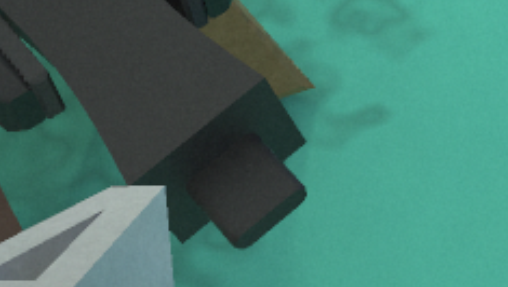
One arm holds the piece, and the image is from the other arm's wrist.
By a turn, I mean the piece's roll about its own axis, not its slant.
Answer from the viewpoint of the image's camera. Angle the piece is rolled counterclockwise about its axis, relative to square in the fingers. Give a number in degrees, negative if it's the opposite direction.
+11
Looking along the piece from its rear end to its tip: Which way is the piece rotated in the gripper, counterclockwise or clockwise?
clockwise
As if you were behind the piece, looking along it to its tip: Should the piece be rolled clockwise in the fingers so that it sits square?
no
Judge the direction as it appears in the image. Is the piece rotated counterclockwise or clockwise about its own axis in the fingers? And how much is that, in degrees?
counterclockwise, 11°
